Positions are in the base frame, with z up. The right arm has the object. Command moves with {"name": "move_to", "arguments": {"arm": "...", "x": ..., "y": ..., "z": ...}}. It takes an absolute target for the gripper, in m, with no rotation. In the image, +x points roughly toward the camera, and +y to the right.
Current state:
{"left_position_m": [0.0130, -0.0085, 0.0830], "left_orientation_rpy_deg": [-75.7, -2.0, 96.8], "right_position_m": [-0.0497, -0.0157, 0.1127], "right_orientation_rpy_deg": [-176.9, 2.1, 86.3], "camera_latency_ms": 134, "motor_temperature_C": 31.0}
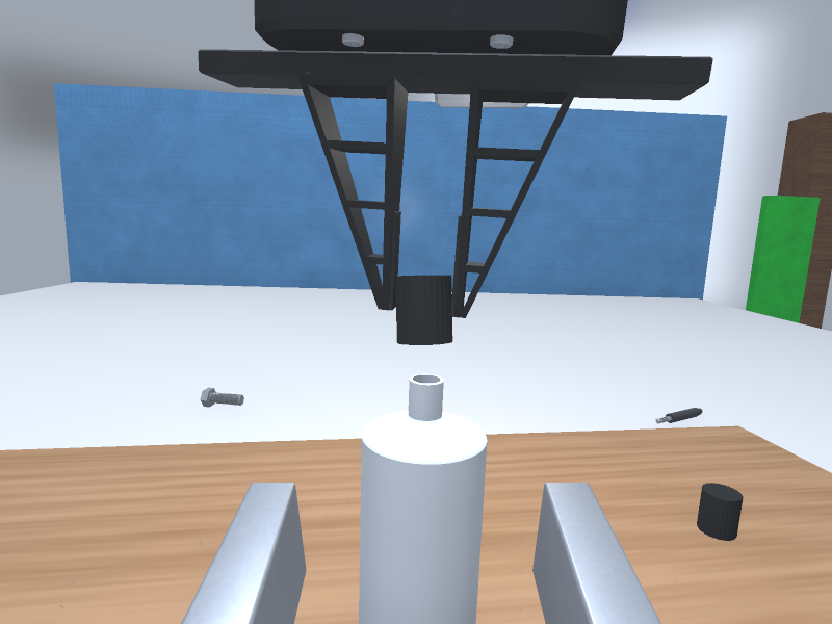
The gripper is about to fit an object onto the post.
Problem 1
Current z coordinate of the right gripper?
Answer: 0.1127
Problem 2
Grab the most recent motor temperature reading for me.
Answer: 31.0 C
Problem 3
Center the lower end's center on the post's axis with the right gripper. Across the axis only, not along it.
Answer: {"name": "move_to", "arguments": {"arm": "right", "x": -0.0511, "y": -0.0149, "z": 0.1127}}
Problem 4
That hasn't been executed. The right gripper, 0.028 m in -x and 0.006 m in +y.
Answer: {"name": "move_to", "arguments": {"arm": "right", "x": -0.0777, "y": -0.0097, "z": 0.1127}}
